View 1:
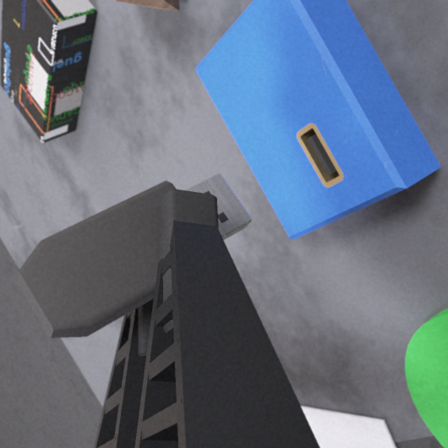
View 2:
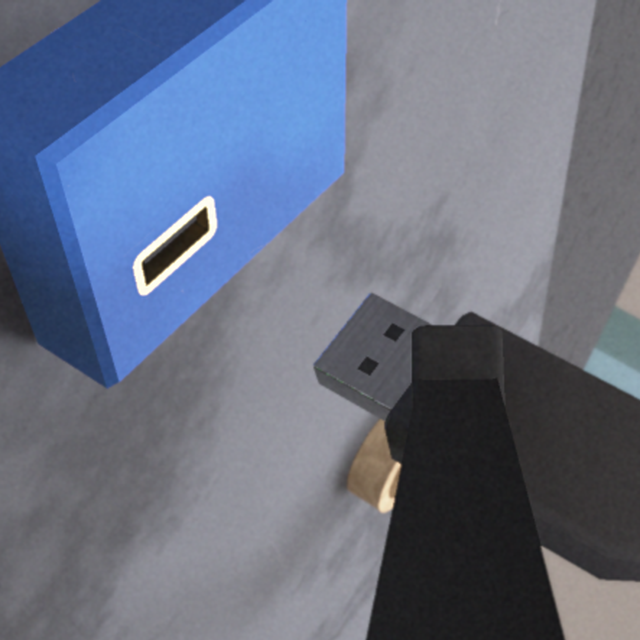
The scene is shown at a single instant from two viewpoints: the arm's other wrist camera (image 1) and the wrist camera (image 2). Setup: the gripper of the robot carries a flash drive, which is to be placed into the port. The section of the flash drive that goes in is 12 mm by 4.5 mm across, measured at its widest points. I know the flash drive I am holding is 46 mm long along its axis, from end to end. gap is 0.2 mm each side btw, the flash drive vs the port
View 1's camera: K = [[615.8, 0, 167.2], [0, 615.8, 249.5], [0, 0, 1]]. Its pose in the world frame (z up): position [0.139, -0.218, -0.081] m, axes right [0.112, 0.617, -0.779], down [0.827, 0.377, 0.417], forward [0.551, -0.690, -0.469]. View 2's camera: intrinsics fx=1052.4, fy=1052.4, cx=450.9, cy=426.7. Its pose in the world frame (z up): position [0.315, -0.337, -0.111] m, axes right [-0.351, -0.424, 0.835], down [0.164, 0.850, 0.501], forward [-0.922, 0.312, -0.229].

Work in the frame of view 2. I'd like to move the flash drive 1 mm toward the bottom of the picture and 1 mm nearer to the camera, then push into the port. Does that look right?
No. That move goes the wrong way. Swing the flash drive's tail end 2.8° further from the camera, pivoting on its tip. Turn it 10.2° clockwise, as seen from its tail end. Move the flash drive 1 mm toward the bottom of the picture and 1 mm further from the camera. Then slide it straight in.

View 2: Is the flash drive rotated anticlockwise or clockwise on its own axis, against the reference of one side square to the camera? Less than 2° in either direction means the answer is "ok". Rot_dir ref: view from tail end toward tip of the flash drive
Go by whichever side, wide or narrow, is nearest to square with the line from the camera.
Clockwise

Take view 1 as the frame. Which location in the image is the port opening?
(319, 155)

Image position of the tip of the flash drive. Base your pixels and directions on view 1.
(232, 200)

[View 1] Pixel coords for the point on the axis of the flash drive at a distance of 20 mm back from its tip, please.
(154, 241)

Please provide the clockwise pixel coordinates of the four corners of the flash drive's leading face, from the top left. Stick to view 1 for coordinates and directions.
(220, 172), (253, 219), (245, 228), (213, 182)

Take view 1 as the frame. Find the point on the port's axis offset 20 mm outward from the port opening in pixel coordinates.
(256, 188)

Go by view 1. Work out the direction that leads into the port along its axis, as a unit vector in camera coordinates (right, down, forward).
[0.78, -0.42, 0.47]

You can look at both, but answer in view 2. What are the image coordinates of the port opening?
(176, 245)

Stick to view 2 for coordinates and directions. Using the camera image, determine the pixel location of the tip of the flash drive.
(344, 337)

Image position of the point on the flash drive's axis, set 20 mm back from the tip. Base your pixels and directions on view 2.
(486, 415)

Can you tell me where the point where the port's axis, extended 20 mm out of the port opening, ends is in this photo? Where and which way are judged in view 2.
(304, 321)

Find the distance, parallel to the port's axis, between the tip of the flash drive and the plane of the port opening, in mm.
26 mm

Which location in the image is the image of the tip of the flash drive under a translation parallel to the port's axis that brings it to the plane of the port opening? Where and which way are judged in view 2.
(176, 237)

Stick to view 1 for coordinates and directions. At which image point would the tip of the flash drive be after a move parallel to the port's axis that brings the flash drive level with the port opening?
(315, 157)
